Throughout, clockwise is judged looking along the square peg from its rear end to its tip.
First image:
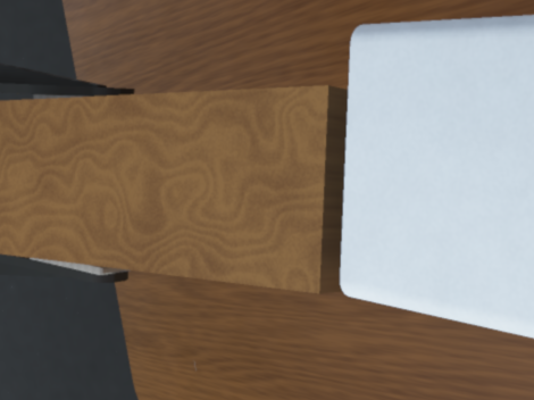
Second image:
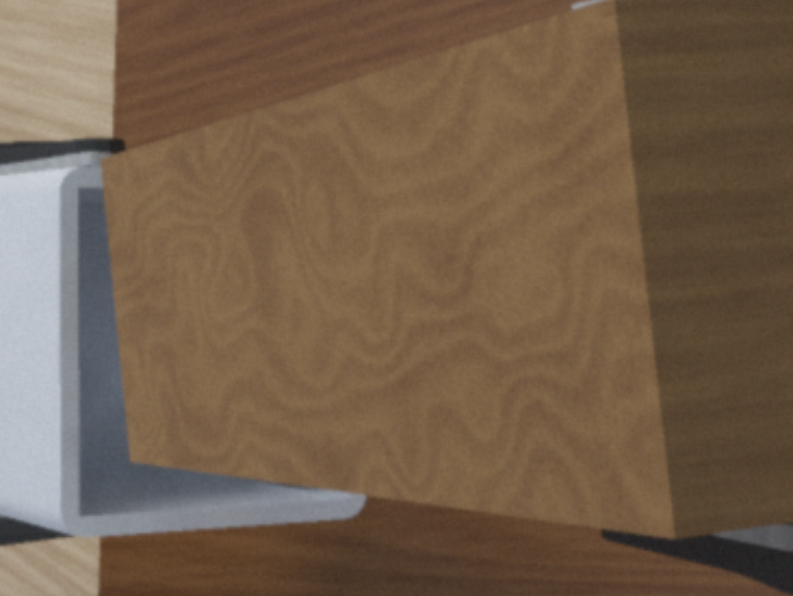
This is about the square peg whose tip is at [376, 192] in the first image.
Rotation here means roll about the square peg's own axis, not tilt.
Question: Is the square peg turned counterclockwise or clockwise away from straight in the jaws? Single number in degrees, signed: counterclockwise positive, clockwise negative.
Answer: 5
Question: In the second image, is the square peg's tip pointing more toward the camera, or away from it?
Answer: Away
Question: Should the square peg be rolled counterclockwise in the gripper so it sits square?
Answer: No
